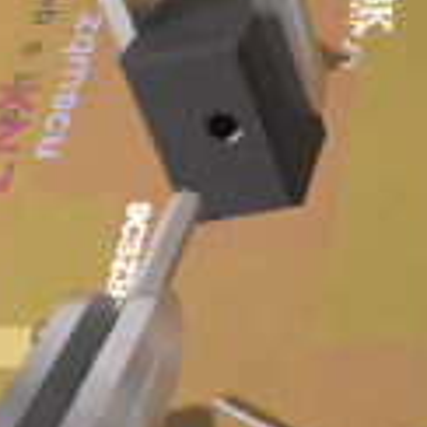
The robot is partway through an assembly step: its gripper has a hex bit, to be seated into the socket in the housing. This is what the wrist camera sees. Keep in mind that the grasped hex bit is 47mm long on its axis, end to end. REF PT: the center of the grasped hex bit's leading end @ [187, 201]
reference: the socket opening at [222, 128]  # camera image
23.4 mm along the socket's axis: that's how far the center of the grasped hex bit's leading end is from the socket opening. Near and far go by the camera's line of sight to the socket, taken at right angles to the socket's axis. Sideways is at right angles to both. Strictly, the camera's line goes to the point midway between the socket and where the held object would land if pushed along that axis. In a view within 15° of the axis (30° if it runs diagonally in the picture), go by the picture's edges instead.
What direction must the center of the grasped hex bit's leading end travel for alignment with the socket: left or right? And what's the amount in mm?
Left, 0.1 mm
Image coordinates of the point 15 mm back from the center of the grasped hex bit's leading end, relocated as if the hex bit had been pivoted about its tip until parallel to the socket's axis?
[157, 262]
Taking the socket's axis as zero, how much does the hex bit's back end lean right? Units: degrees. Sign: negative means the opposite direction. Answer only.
+1
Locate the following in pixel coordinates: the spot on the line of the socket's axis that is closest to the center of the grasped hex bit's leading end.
[184, 207]
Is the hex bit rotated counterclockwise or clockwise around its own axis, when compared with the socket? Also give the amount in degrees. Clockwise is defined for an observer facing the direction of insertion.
Can't tell exactly from this view: probably between 18 degrees clockwise and 16 degrees counterclockwise. A closer look or another angle would help.
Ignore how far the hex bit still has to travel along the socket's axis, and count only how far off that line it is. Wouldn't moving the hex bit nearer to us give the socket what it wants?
No
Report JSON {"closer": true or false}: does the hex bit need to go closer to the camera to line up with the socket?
{"closer": false}
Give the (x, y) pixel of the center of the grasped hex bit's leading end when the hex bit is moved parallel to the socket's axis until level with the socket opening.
[226, 123]
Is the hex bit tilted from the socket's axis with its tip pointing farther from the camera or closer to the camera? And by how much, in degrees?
Farther, 1 degree
